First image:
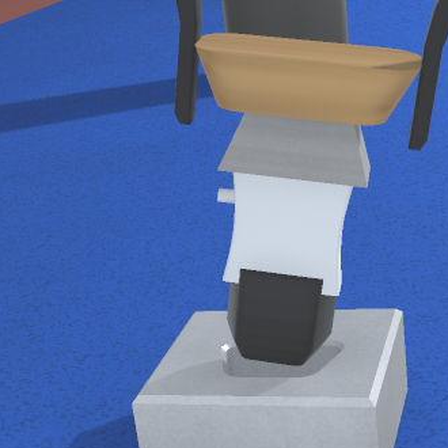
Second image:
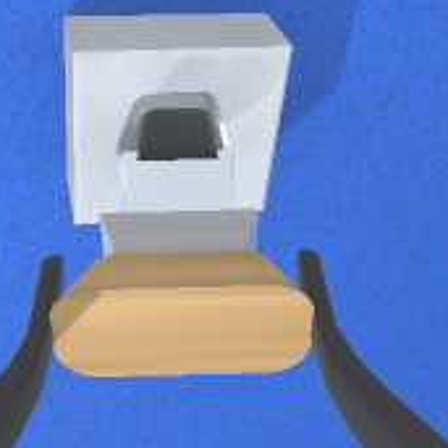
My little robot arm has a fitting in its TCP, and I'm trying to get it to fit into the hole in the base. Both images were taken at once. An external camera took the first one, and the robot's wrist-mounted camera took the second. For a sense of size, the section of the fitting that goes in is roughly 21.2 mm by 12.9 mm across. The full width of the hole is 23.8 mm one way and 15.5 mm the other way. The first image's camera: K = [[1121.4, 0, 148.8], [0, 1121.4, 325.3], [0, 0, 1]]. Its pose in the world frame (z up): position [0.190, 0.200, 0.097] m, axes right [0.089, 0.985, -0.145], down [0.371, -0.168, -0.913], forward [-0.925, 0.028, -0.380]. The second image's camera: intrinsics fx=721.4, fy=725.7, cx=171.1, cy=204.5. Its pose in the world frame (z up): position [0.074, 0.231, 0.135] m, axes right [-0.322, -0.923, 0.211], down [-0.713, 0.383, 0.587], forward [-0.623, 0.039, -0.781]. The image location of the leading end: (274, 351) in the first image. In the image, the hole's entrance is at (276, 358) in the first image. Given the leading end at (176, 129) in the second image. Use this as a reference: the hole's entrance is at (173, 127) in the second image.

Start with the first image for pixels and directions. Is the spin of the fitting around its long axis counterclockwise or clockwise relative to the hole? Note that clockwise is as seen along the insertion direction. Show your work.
Across its leading end, its midline runs from (232, 345) to (316, 357)
Matched to the hole, that would run from (232, 343) to (316, 359)
So it's rolled about 6° counterclockwise
=> counterclockwise

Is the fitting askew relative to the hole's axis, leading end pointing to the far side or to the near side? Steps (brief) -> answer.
If it were straight, the fitting would be seen about 66° from end-on
It's seen about 64° from end-on
Its rear end leans 66 - 64 = 2° to the near side, so its leading end points to the far side
=> far side

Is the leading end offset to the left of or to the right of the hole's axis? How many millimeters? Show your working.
Leading end at (274, 351), hole at (276, 358)
Gap along the axis ≈ 1.9 mm
Pushed straight in, it lands at (275, 359)
Its miss has a component of 1.7 px left
Scale that way ≈ 5.04 px/mm
Offset = 1.7 / 5.04 = 0.3 mm
=> 0.3 mm left

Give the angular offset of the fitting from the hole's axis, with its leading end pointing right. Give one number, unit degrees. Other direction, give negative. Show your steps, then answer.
Leading end at (274, 351)
50 mm back along its center line: (302, 102)
If it were straight, that would be at (245, 102)
The difference has a component of 56.1 px right
At about 5.59 px/mm, that's 56.1 / 5.59 = 10.0 mm
Its rear end leans asin(10.0 / 50) = 12° that way, so its leading end points left
=> -12

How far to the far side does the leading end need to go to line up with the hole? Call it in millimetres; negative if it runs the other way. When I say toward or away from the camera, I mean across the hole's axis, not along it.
0.6

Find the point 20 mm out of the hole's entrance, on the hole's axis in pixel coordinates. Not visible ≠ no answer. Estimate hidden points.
(266, 264)

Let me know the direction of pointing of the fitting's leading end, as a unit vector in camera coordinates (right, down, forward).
[-0.05, 0.90, 0.43]

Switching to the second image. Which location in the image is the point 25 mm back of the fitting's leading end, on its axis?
(178, 198)

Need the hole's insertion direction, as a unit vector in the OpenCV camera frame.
[-0.21, -0.59, 0.78]

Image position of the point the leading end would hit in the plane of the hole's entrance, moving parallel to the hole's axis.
(174, 124)
